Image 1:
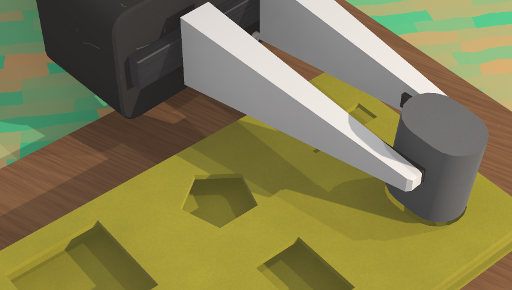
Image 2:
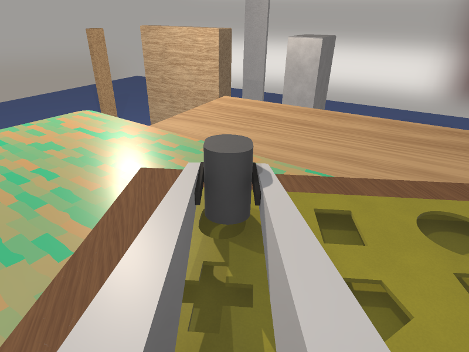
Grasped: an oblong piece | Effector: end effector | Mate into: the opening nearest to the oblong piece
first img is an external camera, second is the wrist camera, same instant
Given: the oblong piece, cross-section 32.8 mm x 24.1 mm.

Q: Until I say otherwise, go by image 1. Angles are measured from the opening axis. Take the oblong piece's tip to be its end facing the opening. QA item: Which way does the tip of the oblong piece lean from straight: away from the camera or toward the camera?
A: The tip leans 3° away from the camera.
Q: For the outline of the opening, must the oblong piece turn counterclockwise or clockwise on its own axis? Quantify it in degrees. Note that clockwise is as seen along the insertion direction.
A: 5 degrees clockwise
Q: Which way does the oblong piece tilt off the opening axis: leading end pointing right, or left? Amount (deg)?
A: 4 degrees left
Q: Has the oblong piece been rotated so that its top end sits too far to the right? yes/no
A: yes
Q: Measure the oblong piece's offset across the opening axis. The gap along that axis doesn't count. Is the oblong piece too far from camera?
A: No
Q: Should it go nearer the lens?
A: No
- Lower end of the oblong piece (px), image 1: (425, 190)
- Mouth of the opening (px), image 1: (425, 195)
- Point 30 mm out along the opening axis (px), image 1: (434, 139)
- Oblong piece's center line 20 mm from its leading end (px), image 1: (435, 155)
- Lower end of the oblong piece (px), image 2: (227, 208)
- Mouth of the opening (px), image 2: (222, 218)
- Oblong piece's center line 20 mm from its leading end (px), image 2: (228, 174)
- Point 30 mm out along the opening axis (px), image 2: (223, 169)
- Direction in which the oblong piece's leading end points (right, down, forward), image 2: [-0.02, 0.93, 0.38]
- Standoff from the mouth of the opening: 5.9 mm
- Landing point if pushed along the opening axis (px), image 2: (227, 217)
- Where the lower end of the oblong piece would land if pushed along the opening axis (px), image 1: (424, 200)
